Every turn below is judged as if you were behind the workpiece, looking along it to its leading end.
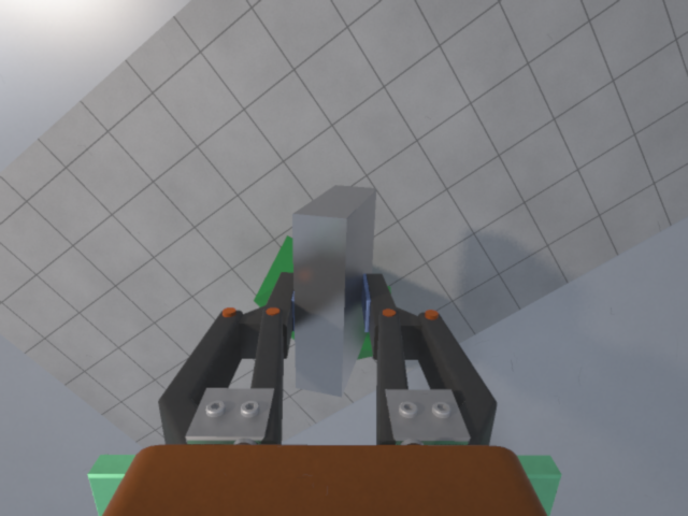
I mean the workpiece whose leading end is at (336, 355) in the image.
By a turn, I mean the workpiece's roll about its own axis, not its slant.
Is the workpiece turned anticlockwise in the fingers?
no
